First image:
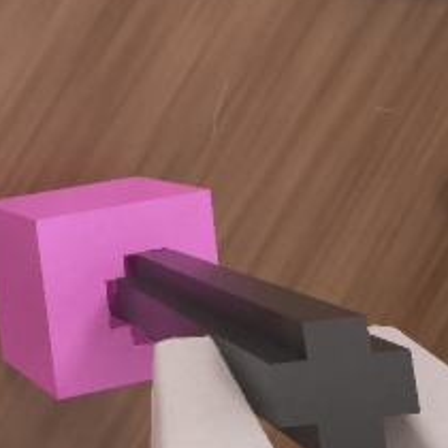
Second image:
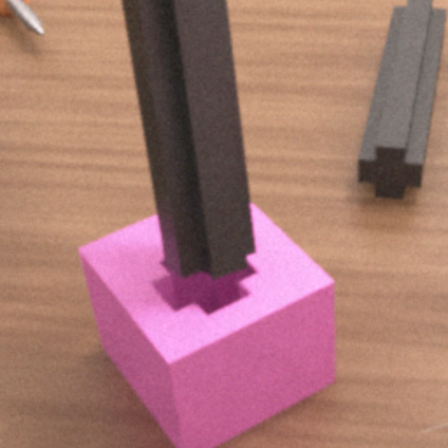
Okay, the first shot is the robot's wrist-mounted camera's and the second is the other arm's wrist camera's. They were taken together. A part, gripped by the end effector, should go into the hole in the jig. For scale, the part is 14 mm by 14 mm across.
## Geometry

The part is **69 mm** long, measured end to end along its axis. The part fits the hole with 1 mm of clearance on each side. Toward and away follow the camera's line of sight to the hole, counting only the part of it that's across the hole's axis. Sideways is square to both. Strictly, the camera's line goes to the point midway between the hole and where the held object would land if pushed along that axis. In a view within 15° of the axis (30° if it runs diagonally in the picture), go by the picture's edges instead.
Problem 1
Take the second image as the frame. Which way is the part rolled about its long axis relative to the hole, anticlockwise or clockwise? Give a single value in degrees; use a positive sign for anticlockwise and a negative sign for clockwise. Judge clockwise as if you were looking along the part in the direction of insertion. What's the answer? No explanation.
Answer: -1
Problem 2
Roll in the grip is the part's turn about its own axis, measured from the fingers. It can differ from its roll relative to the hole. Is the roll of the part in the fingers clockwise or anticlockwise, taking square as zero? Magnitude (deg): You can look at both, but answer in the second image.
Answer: 3 degrees anticlockwise
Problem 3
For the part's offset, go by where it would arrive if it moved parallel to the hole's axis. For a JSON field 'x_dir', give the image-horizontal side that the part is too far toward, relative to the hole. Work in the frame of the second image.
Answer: right
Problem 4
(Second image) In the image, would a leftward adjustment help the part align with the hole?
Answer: Yes
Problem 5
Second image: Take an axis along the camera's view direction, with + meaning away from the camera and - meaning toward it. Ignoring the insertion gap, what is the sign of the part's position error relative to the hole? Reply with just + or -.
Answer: +
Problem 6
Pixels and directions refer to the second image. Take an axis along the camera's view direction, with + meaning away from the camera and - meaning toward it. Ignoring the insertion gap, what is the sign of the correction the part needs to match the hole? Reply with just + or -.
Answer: -
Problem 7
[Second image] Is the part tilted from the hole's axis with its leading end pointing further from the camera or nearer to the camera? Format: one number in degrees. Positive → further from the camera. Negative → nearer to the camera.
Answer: -16
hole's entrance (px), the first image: [151, 297]
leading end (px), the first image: [159, 291]
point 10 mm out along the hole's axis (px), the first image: [183, 310]
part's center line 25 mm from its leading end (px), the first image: [205, 316]
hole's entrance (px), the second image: [204, 277]
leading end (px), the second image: [211, 259]
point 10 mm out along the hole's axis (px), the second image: [198, 232]
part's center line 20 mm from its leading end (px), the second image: [195, 145]
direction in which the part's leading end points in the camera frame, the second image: [0.09, 0.89, 0.45]
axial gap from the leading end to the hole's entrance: 3.2 mm
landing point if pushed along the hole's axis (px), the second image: [213, 273]
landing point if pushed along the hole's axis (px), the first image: [149, 288]
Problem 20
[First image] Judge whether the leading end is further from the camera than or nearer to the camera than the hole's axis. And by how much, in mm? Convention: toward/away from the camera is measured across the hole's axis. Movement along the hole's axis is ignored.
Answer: 0.9 mm nearer
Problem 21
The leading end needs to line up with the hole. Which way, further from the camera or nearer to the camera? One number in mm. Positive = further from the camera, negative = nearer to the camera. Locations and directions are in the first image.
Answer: 0.9
